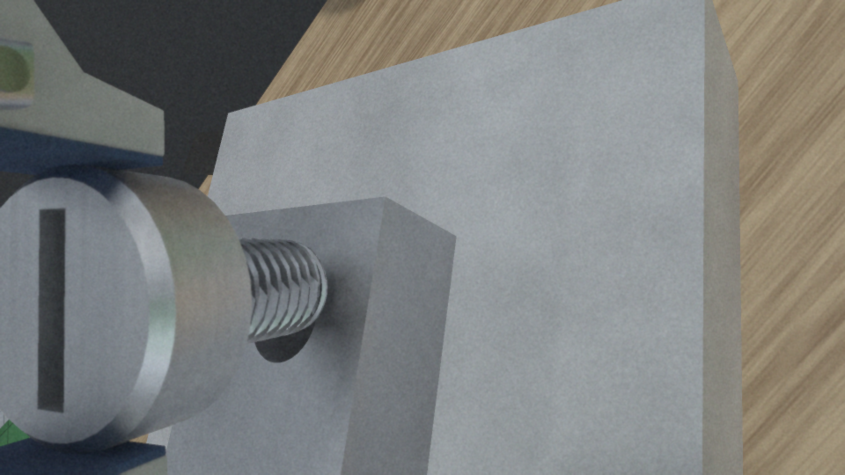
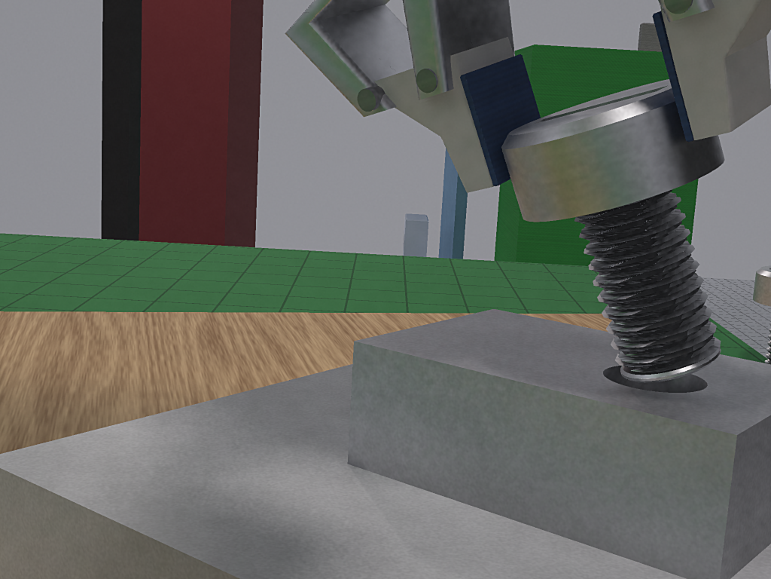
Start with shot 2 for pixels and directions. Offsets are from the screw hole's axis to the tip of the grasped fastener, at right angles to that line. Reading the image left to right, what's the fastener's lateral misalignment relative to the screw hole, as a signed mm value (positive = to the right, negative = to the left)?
+3 mm
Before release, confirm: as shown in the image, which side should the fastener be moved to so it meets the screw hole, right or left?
Left
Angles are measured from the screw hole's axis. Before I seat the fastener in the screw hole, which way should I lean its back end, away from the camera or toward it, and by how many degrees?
Away from the camera, by 6.5 degrees.
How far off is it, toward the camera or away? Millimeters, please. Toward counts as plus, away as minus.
+8 mm
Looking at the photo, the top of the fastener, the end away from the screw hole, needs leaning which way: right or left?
right
